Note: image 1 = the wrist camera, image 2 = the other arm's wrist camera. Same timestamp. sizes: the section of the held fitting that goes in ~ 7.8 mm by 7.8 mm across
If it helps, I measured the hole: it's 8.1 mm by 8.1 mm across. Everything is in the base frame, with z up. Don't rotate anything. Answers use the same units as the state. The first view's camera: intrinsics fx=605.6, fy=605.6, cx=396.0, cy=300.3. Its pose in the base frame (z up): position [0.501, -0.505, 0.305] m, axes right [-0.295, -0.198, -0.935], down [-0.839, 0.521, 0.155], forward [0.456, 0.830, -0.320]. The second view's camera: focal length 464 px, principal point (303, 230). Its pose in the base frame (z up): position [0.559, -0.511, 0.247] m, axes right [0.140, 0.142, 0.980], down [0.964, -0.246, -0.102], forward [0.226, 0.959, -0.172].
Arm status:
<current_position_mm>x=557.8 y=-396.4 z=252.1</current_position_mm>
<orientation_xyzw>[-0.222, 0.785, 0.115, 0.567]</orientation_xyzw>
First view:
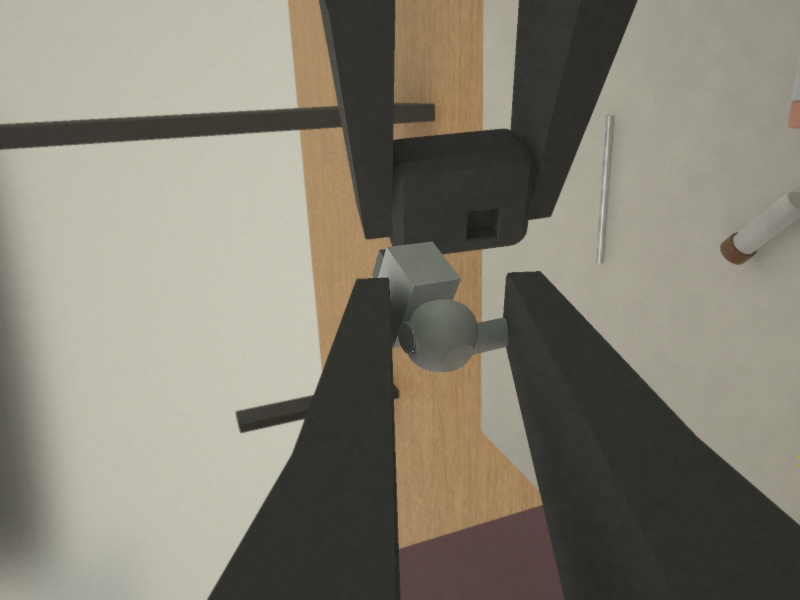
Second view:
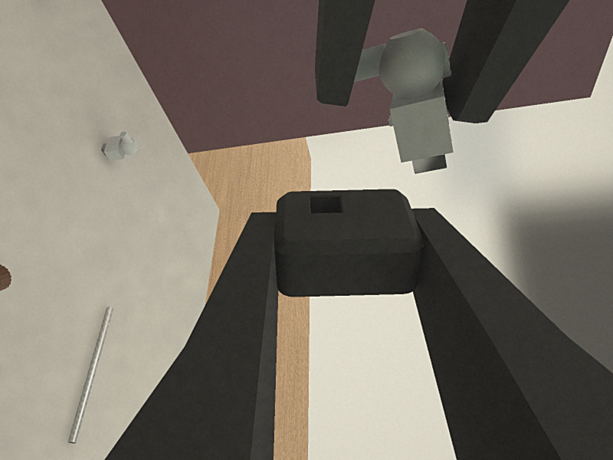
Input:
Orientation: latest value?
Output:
[-0.222, 0.785, 0.115, 0.567]

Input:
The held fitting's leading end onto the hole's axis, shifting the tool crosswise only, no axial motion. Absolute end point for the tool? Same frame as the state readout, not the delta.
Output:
x=554.7 y=-400.3 z=226.3
